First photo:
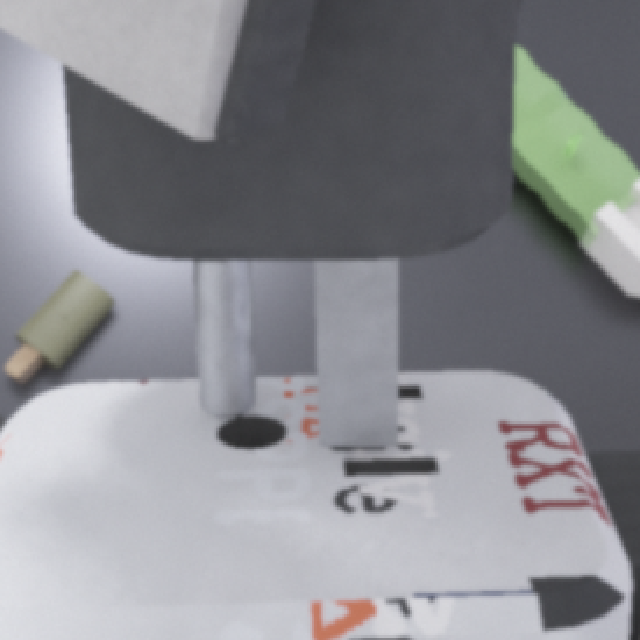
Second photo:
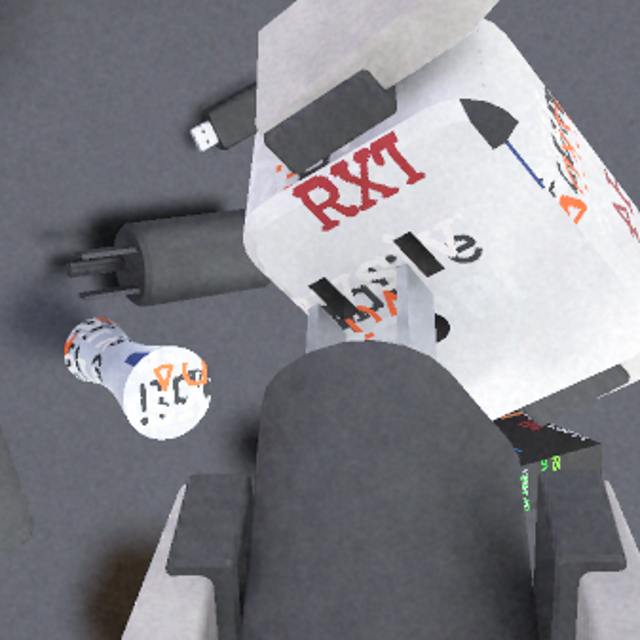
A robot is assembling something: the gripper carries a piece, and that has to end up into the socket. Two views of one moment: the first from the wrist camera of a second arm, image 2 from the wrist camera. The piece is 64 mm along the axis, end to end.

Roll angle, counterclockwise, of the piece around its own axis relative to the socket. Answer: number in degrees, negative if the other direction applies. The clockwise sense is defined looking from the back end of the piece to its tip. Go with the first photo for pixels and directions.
-3.6
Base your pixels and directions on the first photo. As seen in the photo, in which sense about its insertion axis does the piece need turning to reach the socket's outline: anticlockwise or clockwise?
anticlockwise
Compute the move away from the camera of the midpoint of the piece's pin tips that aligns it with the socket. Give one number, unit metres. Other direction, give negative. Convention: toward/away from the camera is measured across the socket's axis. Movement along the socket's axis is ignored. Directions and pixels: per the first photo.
-0.0025
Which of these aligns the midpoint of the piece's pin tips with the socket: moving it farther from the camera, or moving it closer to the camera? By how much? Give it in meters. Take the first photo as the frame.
Closer, 0.0025 m
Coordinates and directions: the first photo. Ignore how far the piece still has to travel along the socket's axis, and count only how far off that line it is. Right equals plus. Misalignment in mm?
-2.0 mm
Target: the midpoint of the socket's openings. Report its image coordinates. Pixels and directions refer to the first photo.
(322, 430)
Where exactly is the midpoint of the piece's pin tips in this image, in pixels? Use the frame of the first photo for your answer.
(297, 407)
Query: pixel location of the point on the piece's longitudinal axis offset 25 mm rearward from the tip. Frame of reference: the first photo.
(289, 123)
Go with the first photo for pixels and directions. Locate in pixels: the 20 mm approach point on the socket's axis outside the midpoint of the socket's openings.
(317, 203)
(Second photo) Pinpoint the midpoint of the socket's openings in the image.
(400, 301)
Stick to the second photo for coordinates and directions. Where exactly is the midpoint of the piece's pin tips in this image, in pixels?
(392, 324)
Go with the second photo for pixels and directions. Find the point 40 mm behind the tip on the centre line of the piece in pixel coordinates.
(396, 605)
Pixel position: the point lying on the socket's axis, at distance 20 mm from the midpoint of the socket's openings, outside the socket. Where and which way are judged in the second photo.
(402, 426)
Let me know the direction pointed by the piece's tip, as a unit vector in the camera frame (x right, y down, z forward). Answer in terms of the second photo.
[0.00, -0.67, 0.75]
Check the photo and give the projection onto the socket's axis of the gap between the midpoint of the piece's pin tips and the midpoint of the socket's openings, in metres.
0.0009 m
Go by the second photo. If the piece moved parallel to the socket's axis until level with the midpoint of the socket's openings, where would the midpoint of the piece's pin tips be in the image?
(392, 319)
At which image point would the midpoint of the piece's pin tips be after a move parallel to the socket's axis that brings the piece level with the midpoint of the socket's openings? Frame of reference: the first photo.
(298, 416)
